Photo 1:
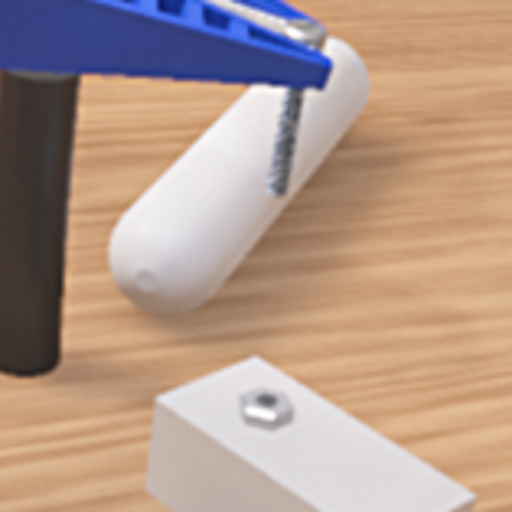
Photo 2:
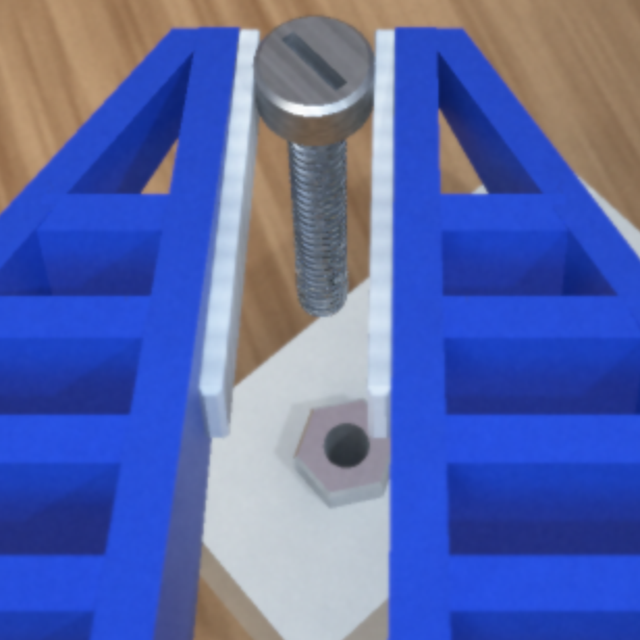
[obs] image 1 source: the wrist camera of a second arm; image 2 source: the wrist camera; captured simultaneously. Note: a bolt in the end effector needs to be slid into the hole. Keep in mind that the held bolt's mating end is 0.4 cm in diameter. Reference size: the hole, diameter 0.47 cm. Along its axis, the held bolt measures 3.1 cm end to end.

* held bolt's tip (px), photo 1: (276, 192)
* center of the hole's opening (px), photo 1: (267, 400)
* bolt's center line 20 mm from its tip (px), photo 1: (294, 89)
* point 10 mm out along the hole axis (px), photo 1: (273, 355)
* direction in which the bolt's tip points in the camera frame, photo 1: [-0.17, 0.84, 0.51]
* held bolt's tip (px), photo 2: (322, 295)
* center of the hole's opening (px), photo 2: (346, 445)
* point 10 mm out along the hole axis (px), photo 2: (344, 408)
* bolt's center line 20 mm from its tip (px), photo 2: (317, 158)
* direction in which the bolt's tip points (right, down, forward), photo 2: [-0.03, 0.59, 0.81]
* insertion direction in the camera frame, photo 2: [-0.01, 0.56, 0.83]
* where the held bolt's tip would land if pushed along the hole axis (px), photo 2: (336, 480)
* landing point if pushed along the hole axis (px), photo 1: (248, 396)

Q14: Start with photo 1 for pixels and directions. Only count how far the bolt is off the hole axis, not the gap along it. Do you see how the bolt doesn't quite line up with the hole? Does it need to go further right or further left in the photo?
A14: It needs to go further right.

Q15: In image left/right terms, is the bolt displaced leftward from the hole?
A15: Yes

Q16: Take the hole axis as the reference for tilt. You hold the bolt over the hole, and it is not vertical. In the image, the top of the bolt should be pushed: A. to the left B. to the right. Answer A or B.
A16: A

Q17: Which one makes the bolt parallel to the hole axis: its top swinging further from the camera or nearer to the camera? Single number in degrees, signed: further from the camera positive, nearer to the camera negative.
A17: +1

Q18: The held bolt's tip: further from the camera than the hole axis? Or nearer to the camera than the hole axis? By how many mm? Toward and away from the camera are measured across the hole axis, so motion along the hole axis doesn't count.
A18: further, 0.5 mm
